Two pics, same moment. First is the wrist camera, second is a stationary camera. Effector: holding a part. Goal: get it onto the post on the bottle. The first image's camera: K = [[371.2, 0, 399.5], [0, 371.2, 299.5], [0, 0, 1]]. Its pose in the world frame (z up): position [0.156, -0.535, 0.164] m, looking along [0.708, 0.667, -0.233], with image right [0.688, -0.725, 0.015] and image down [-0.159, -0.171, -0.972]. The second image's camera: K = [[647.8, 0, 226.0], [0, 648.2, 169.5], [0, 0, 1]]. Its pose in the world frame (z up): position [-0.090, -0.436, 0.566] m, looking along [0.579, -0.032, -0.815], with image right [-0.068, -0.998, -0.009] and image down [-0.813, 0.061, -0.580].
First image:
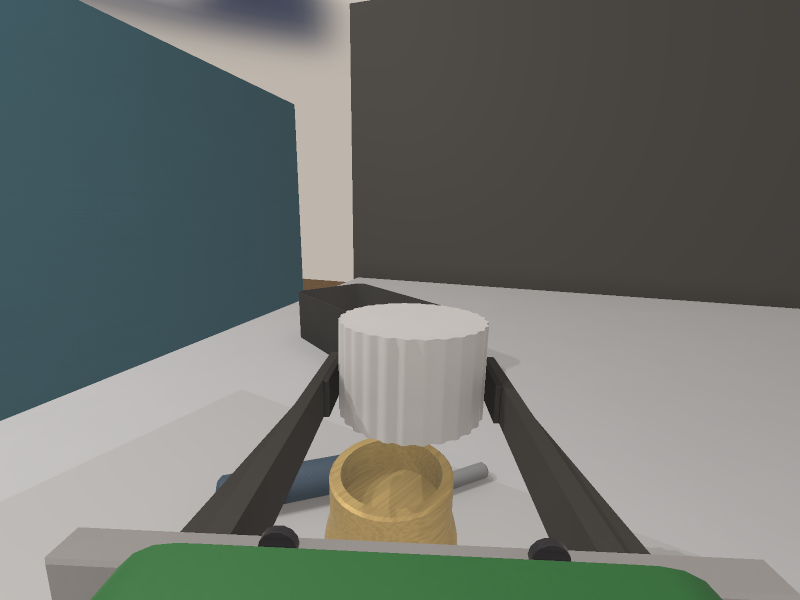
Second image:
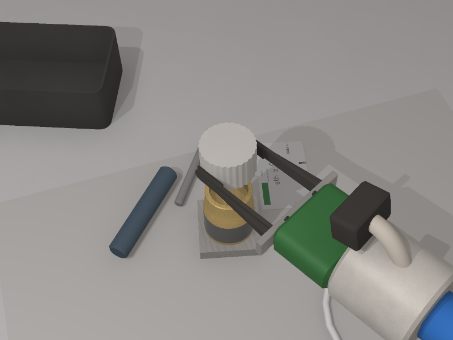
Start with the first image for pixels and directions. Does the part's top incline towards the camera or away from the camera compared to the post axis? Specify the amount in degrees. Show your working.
Leading end at [410, 405]
30 mm back along its center line: [413, 323]
If it were straight, that would be at [412, 324]
The difference has a component of 1.1 px away from the camera
At about 0.88 px/mm, that's 1.1 / 0.88 = 1.2 mm
Its top leans asin(1.2 / 30) = 2° that way, so its leading end points towards the camera
Answer: away, 2 deg
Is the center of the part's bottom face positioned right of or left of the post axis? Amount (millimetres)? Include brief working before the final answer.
Leading end at [410, 405], post at [391, 469]
Gap along the axis ≈ 22.2 mm
Pushed straight on, it lands at [409, 460]
Its miss has a component of 17.5 px right
Scale that way ≈ 2.76 px/mm
Offset = 17.5 / 2.76 = 6.3 mm
Answer: right, 6.3 mm
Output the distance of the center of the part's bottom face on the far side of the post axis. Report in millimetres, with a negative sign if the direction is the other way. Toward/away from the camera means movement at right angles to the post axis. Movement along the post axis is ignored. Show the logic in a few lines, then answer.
The first image: leading end at [410, 405], post at [391, 469]
The second image: leading end at [228, 167], post at [228, 188]
Let g be the gap along the axis, d the offset away from the first image's camera, and s the offset to the right in the first image
s ≈ 6.3 mm
In the first image it looks 20.8 mm out along the axis: 0.79 g + 0.62 d - 0.02 s = 20.8
In the second image it looks 0.4 mm across the axis (right is positive): -0.72 d + 0.69 s = 0.4
Solving: g = 22.2 mm, d = 5.5 mm
Answer: 5.5
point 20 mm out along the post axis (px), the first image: [392, 419]
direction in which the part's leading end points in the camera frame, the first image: [-0.02, 0.98, 0.19]
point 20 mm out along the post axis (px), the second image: [228, 176]
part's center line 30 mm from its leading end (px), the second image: [227, 145]
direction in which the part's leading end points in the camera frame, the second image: [0.03, 0.61, 0.79]
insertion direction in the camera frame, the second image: [0.01, 0.58, 0.81]
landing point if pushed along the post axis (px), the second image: [228, 181]
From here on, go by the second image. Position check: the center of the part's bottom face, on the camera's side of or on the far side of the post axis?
far side
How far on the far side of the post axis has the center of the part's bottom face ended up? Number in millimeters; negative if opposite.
8.4
